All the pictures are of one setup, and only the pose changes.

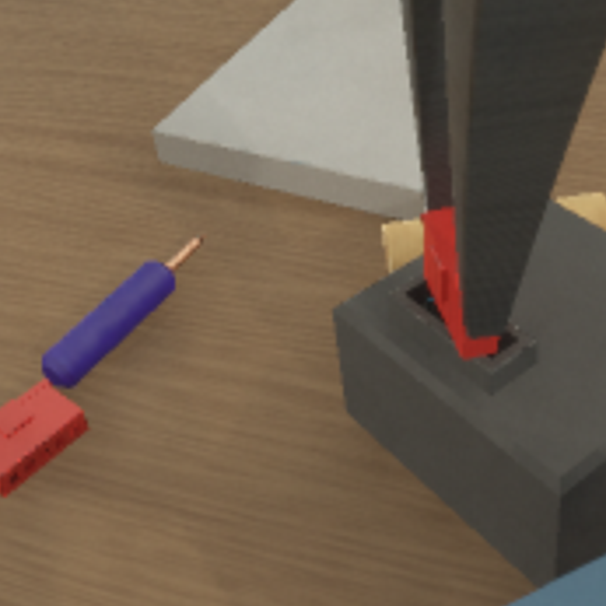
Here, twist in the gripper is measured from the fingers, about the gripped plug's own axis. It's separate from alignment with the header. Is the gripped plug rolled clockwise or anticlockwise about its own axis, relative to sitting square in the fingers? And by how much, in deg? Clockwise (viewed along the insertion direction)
5° anticlockwise
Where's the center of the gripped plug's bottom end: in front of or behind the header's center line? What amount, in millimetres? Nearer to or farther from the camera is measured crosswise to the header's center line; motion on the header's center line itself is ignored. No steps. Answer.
0.1 mm in front

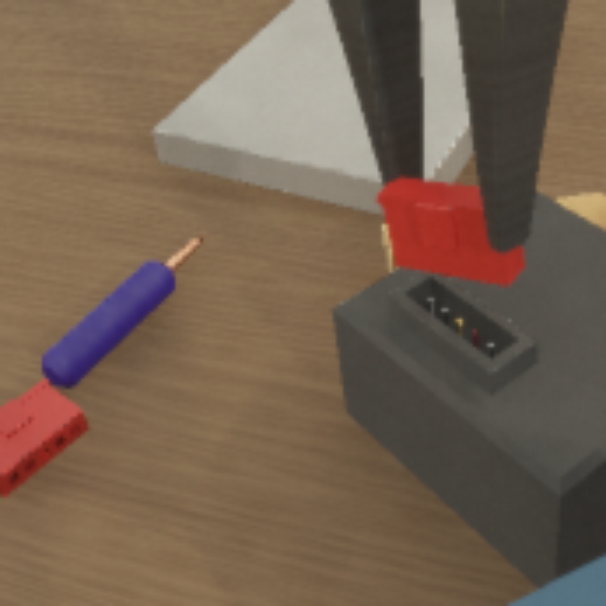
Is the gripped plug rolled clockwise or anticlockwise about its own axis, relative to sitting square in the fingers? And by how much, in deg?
18° anticlockwise
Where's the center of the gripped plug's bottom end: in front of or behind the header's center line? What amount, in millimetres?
0.1 mm in front

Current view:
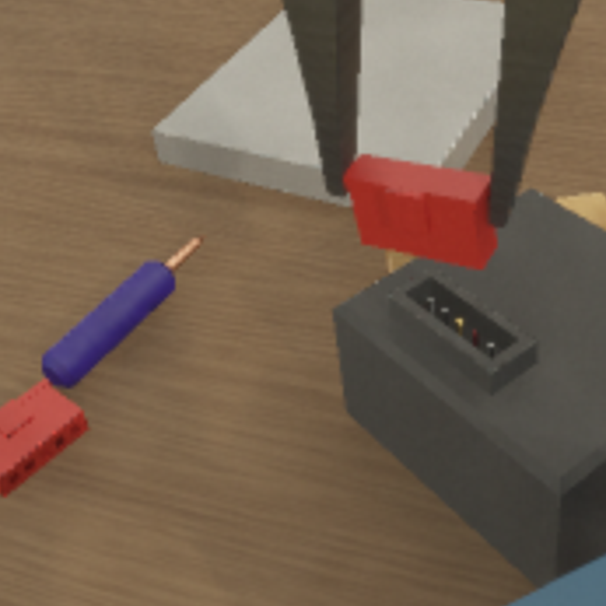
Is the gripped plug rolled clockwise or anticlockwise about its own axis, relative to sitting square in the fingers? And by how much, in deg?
10° clockwise
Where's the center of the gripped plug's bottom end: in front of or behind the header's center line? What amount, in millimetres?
2.4 mm in front

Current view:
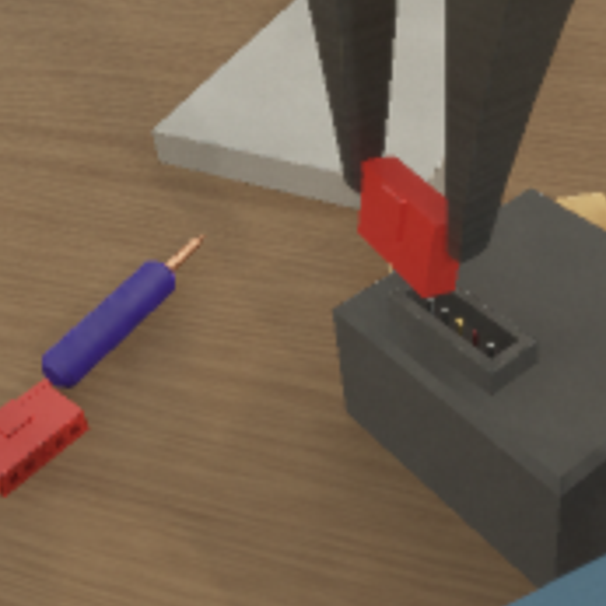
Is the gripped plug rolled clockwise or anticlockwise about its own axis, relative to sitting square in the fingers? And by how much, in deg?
10° clockwise
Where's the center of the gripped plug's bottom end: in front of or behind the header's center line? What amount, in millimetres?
2.1 mm behind

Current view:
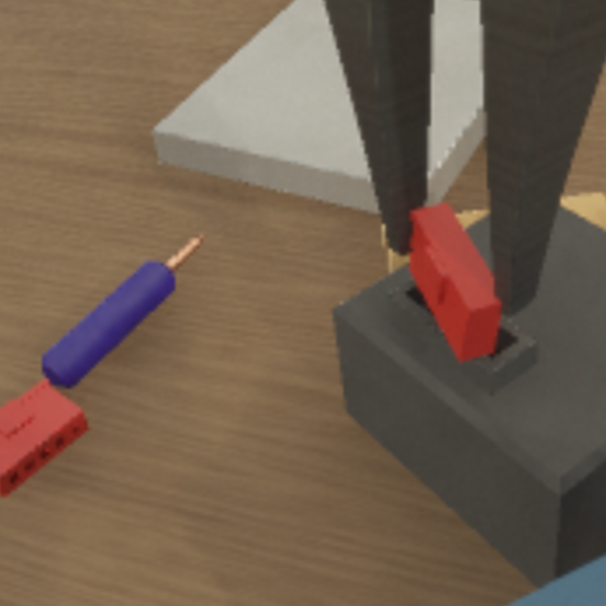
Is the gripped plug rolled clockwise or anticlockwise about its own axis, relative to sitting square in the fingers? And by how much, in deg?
21° clockwise
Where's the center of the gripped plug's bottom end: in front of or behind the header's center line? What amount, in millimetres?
1.8 mm in front

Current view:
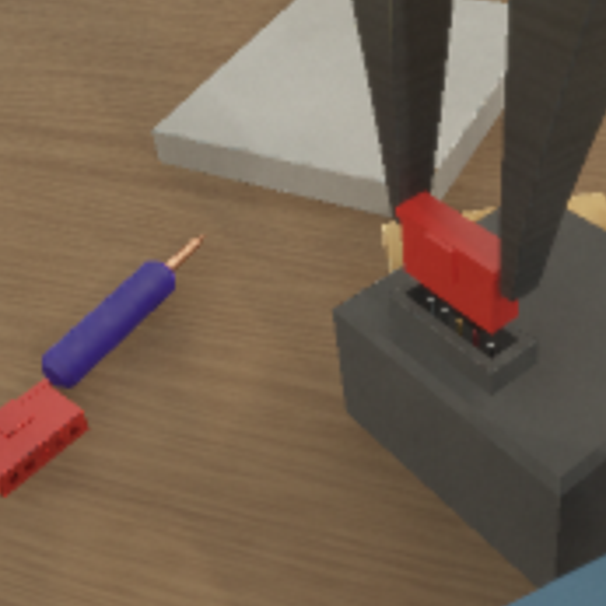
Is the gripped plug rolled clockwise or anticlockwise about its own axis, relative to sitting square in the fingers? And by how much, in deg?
0°
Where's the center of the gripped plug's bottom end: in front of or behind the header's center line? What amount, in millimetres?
0.0 mm

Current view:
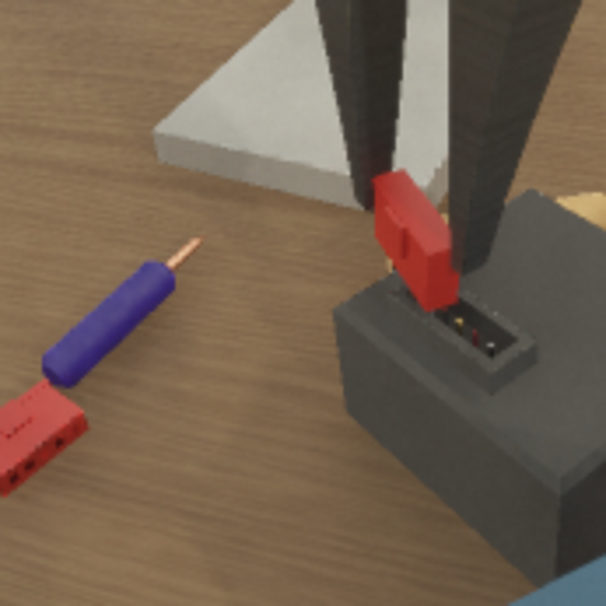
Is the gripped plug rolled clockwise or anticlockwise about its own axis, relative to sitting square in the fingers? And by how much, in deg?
16° clockwise
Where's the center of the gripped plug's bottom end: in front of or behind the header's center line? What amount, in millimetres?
11.4 mm behind

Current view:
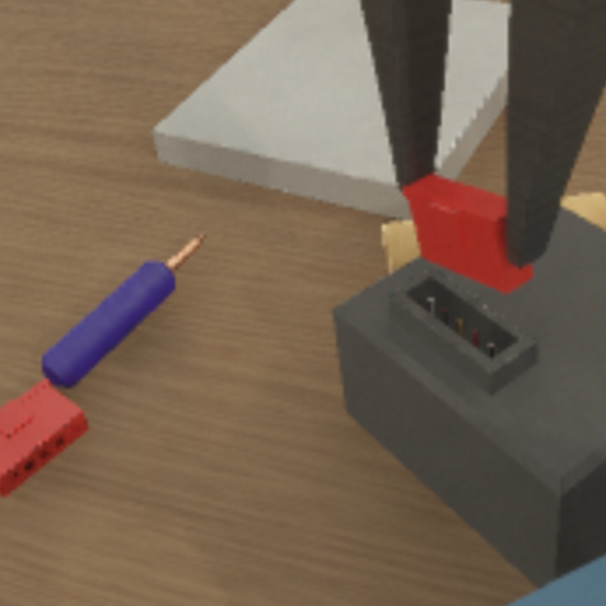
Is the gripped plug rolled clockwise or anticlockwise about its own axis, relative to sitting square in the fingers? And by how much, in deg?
0°
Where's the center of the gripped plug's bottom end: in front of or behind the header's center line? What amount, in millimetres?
3.4 mm behind
